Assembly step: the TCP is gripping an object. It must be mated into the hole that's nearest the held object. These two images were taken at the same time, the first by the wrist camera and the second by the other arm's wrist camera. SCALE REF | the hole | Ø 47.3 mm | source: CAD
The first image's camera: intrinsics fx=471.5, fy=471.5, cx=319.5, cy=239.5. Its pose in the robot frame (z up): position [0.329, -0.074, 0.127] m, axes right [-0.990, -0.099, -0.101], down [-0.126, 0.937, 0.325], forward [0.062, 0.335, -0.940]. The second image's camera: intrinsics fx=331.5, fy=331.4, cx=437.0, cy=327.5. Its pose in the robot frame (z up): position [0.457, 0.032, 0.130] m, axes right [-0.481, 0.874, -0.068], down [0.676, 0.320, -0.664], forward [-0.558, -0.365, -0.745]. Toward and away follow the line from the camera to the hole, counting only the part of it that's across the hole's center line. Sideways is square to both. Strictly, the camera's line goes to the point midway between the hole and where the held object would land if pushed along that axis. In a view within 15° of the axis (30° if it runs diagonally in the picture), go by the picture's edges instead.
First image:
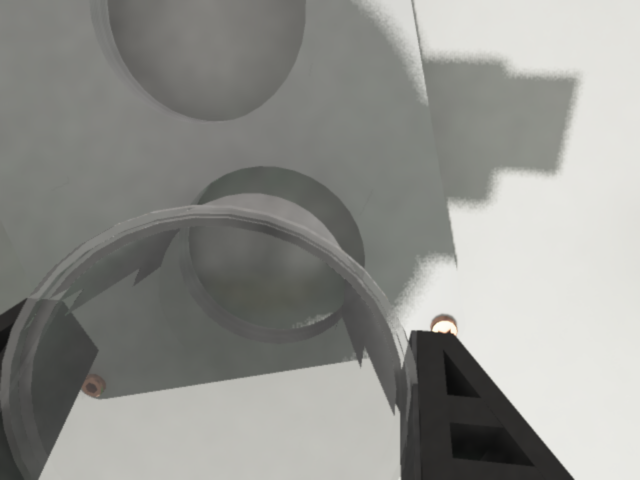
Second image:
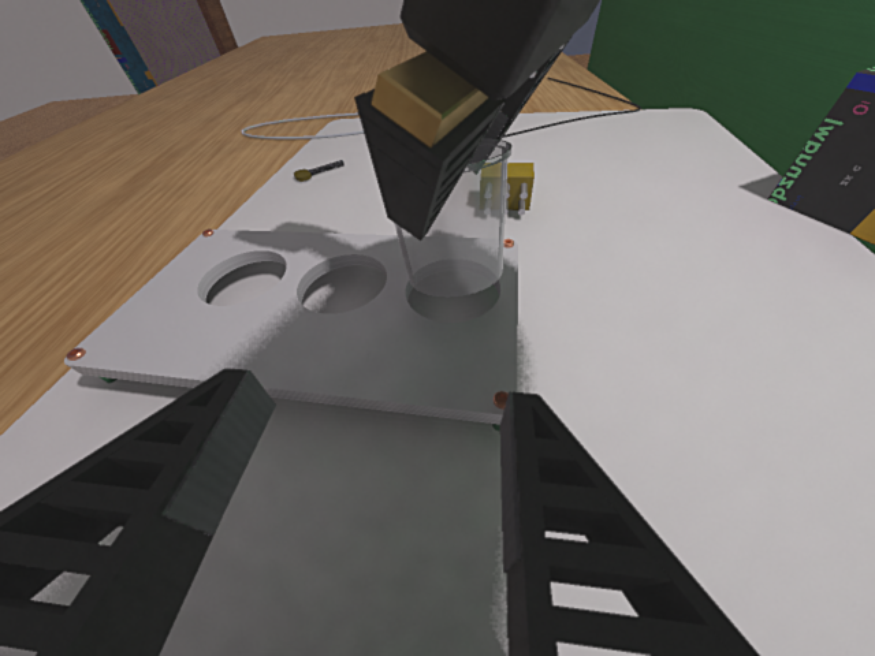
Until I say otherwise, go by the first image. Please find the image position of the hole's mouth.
[269, 260]

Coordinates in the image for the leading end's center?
[253, 289]

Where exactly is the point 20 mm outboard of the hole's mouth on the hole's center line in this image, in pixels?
[250, 295]

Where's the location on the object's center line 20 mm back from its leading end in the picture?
[242, 322]

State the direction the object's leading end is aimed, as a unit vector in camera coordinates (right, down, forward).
[-0.04, -0.20, 0.98]

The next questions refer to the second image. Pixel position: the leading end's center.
[455, 271]

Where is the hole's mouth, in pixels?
[452, 287]

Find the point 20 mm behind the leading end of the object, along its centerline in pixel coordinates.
[450, 229]

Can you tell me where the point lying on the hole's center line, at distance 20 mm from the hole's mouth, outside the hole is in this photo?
[451, 254]

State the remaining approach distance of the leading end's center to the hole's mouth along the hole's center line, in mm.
12 mm

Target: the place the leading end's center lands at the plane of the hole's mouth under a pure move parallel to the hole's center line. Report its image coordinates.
[455, 290]

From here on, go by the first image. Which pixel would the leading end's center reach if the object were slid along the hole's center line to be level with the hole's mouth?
[264, 268]

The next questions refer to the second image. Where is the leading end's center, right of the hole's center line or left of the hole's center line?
right

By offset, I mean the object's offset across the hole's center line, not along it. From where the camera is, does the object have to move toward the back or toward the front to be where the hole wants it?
back

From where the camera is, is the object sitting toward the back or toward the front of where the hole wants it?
front

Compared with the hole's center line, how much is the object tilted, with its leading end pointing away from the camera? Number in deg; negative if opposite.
-10

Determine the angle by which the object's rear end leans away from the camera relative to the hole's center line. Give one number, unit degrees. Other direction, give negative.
10

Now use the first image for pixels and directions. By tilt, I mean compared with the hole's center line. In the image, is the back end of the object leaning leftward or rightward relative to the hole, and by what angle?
Rightward, 4°
